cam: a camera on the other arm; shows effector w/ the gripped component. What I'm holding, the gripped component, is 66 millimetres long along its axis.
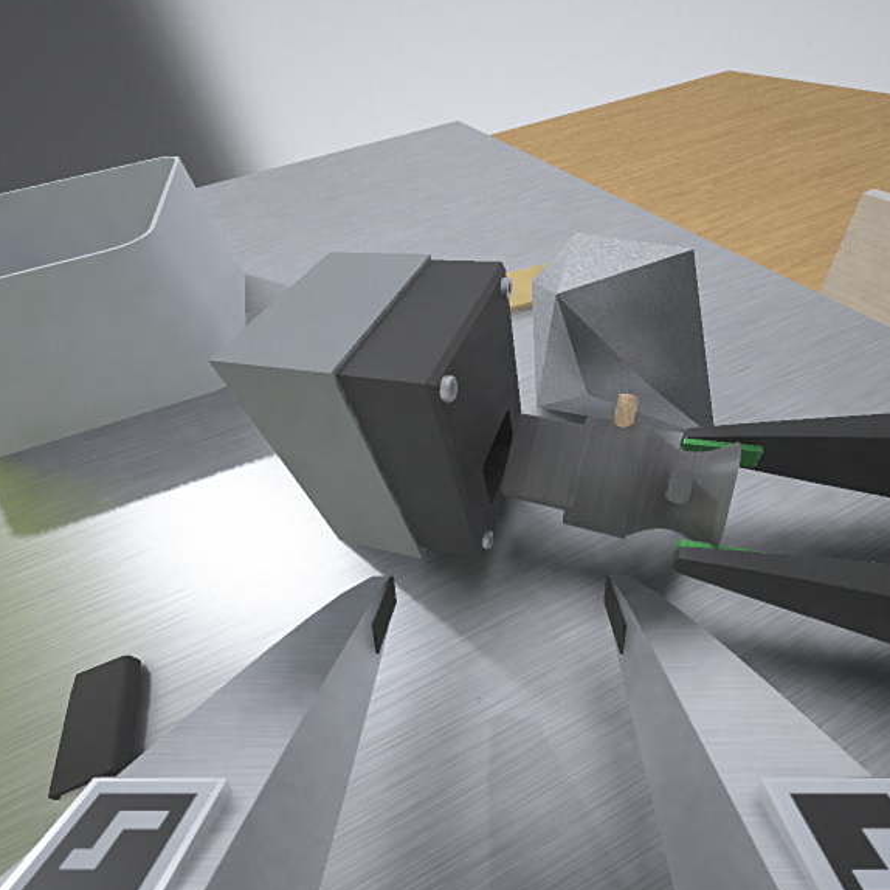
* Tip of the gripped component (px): [515, 456]
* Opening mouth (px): [499, 456]
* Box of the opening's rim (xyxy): [481, 405, 514, 507]
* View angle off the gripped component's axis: 75°
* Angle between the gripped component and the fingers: 6°
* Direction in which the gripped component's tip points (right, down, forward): [-0.94, -0.22, 0.27]
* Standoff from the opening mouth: 6.8 mm
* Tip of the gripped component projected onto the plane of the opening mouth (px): [497, 454]
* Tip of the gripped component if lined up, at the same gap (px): [518, 459]
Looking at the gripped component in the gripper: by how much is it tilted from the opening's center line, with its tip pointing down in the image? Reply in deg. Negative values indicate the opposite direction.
-4
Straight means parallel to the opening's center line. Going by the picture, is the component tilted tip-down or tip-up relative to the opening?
tip-up
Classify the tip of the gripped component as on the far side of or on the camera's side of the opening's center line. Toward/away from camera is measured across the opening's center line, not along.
Camera's side
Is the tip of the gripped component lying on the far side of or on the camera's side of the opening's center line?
Camera's side
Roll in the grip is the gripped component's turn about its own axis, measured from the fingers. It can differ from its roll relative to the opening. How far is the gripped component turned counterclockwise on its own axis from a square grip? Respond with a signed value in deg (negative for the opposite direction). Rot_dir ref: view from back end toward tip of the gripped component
31
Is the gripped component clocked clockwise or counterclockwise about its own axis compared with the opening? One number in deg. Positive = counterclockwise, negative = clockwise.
36
